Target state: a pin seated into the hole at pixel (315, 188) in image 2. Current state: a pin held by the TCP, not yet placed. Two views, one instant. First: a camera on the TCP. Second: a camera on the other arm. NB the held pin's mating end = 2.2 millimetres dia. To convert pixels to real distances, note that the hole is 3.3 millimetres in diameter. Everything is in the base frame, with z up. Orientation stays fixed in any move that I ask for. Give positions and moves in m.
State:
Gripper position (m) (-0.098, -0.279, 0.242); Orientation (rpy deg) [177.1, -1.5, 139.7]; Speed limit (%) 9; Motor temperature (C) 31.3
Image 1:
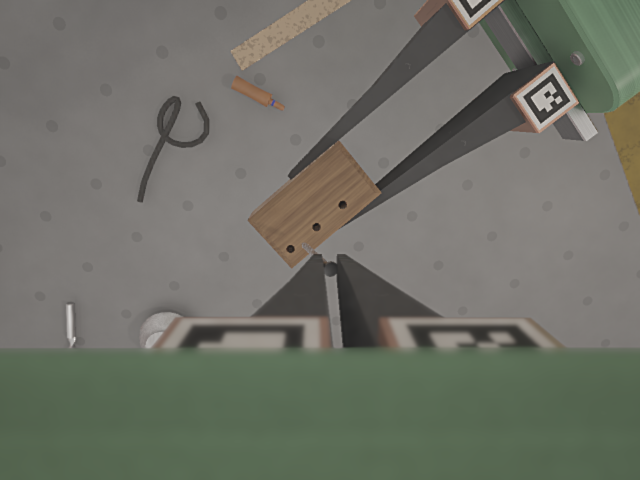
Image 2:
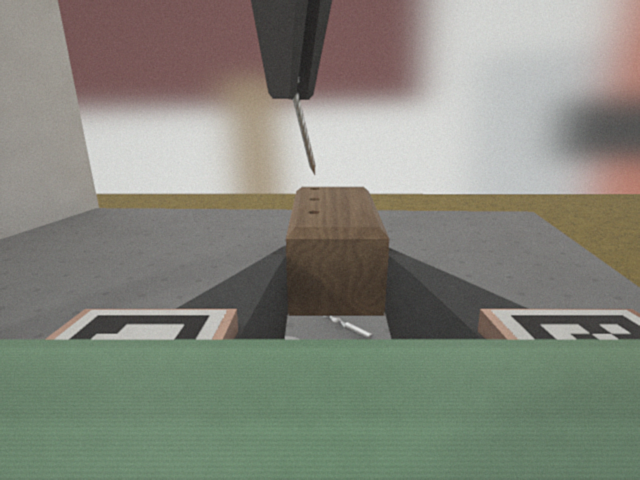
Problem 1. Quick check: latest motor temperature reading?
31.3 C
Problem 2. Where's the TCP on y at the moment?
-0.279
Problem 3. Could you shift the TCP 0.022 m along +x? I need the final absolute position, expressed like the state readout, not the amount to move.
(-0.076, -0.279, 0.242)
